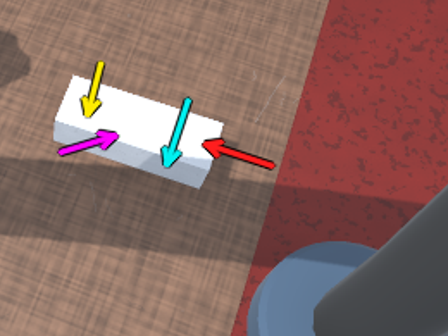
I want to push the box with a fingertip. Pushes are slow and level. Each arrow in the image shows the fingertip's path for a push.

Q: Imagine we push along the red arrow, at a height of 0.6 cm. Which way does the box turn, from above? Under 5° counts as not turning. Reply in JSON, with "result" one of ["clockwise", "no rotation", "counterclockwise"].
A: {"result": "no rotation"}
